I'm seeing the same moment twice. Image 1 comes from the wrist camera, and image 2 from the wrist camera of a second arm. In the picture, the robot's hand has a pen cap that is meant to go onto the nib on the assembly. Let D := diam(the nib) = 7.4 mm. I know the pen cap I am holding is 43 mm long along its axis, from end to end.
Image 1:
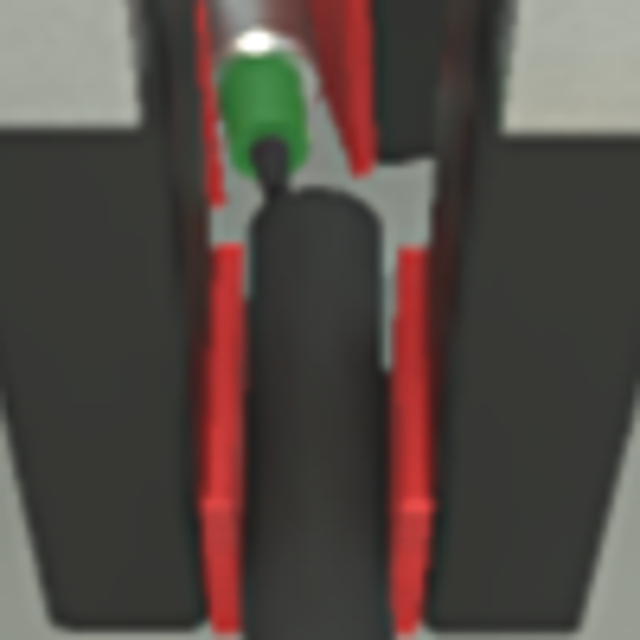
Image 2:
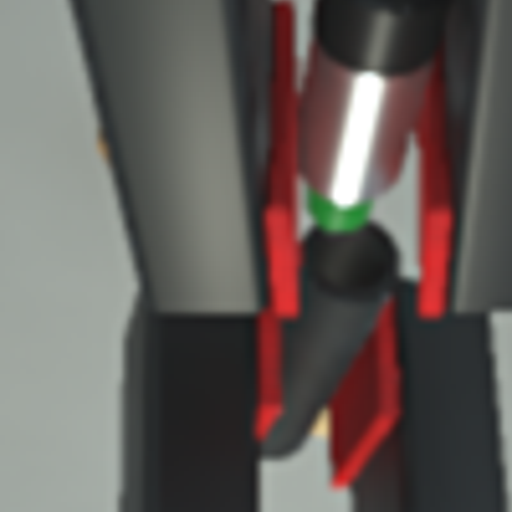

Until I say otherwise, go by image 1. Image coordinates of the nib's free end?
[276, 195]
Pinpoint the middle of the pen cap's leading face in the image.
[315, 231]
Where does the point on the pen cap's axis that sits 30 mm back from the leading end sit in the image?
[317, 550]
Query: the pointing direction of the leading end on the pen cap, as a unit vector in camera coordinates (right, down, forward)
[-0.01, -0.87, 0.49]
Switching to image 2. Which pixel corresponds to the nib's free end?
[332, 229]
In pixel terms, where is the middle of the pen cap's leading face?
[352, 256]
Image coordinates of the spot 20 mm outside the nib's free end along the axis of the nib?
[310, 326]
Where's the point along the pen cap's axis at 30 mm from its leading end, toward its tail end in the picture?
[291, 377]
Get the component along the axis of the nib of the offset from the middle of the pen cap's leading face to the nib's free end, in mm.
4.6 mm
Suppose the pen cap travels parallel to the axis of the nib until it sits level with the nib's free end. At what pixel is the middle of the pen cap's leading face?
[358, 232]
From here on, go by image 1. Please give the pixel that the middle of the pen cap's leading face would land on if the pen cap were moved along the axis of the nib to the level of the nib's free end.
[308, 189]
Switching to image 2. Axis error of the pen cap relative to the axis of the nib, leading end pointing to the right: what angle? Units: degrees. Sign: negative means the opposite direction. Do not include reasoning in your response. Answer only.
7
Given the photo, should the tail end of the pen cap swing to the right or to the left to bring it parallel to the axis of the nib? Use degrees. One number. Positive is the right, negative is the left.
7
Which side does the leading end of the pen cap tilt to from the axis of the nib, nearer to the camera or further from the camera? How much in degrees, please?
Nearer, 1°
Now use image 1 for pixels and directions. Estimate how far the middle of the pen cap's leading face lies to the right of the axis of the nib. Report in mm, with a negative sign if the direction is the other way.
2.7
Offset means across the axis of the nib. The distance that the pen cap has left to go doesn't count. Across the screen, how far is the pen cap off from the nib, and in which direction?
2.7 mm to the right
